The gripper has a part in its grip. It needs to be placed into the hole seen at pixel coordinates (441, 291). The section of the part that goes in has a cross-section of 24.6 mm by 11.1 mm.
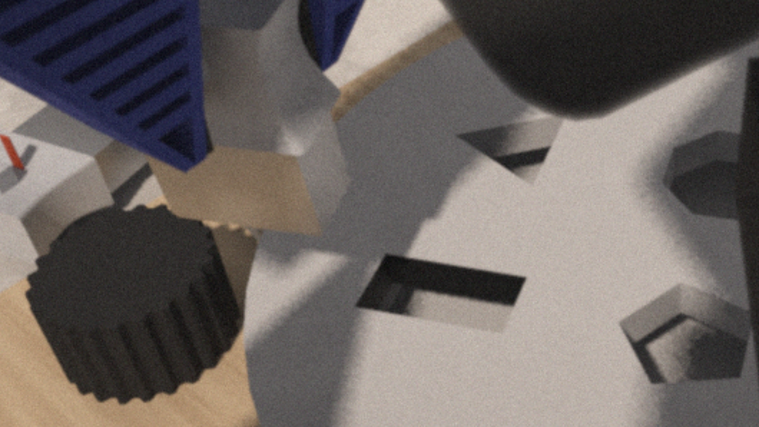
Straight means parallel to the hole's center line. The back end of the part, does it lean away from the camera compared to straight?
No

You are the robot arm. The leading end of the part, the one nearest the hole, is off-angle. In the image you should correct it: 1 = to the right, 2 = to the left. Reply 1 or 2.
2

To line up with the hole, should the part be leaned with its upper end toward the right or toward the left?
Its upper end should be leaned toward the right.

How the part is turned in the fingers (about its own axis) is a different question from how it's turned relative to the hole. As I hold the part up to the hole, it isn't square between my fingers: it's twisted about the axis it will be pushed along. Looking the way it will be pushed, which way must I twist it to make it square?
Clockwise

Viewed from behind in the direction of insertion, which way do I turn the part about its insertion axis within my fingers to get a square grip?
Clockwise

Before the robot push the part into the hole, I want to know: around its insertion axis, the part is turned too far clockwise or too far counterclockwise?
Too far counterclockwise

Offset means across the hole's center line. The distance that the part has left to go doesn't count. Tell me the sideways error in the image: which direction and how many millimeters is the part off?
Left, 24 mm

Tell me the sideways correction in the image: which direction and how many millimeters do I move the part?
Right, 24 mm
